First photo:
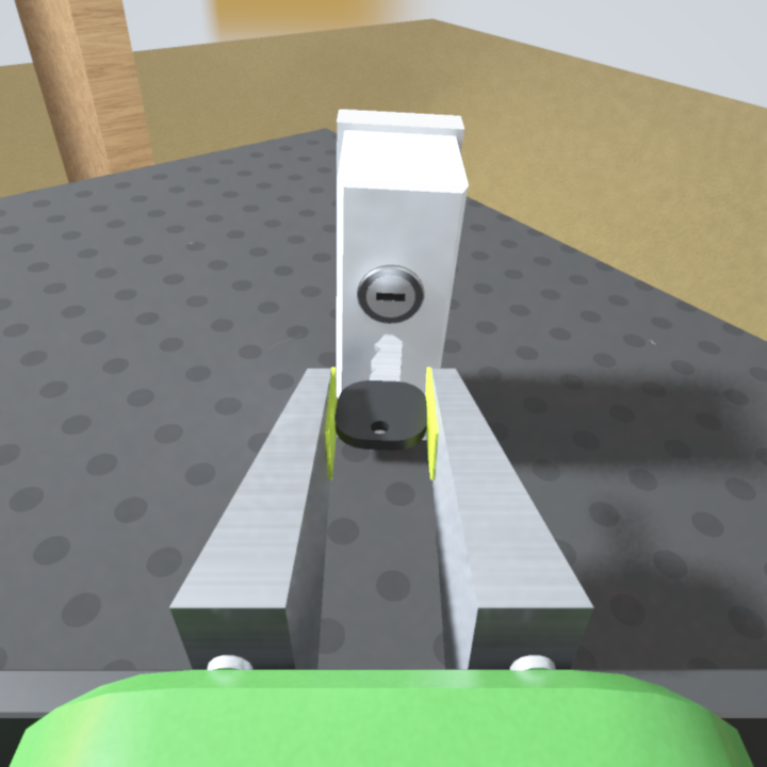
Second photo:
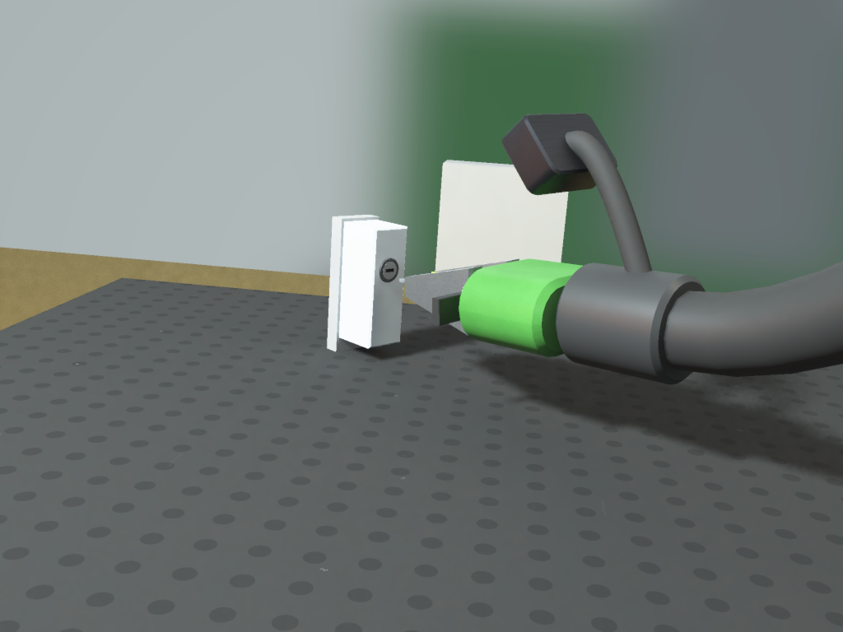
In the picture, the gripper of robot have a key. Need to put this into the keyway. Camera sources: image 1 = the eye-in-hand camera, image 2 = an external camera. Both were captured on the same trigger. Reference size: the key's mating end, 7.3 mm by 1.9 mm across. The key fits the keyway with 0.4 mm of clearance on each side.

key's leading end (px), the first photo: (388, 337)
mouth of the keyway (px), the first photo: (390, 297)
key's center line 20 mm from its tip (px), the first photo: (384, 384)
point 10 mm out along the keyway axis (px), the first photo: (391, 317)
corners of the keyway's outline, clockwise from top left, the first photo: (376, 292), (405, 293), (405, 301), (375, 300)
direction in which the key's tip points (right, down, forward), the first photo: [0.06, -0.61, 0.79]
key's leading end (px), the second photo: (400, 279)
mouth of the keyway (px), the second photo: (389, 270)
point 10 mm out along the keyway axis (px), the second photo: (398, 273)
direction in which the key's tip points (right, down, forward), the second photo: [-0.64, -0.18, 0.74]
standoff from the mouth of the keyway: 12.6 mm
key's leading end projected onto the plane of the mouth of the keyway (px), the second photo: (388, 276)
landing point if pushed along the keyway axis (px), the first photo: (388, 310)

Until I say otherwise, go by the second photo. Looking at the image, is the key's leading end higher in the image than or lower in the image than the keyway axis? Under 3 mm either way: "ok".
lower

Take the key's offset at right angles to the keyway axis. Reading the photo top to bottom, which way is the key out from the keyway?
Toward the bottom

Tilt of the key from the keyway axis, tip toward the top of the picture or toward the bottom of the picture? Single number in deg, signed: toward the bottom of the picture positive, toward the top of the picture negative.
1.7

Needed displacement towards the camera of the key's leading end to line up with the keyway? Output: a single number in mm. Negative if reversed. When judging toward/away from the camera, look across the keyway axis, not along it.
0.9

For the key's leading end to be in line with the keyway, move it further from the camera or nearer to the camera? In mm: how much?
0.9 mm nearer

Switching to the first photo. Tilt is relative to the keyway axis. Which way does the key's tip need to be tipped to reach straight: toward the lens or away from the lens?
Toward the lens, by 3.0°.
